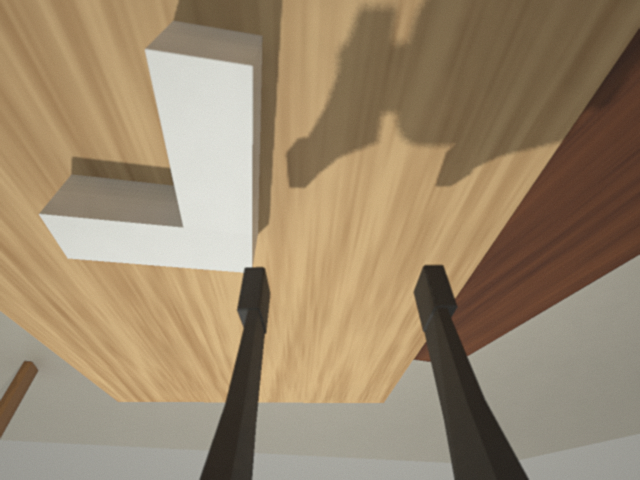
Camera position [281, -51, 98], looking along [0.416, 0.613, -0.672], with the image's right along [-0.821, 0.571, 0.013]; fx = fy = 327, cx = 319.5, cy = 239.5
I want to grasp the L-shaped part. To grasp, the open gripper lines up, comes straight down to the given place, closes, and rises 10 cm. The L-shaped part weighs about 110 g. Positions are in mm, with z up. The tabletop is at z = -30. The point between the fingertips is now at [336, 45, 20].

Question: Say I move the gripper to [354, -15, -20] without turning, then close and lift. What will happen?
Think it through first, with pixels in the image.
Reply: Open fingertips: [142, 144] and [294, 142]
Their height above the table: 10 mm
Way in: clear.
The fingers overlap it by 17 mm from their tips.
Width at the pads: 31 mm
Once gripped, the pads press on it head-on.
Weight: about 110 g
Center of mass: [186, 193], 31 mm horizontally from the middle of where it's gripped
The pads can hold that.
Answer: It's held firmly, and lifts cleanly.
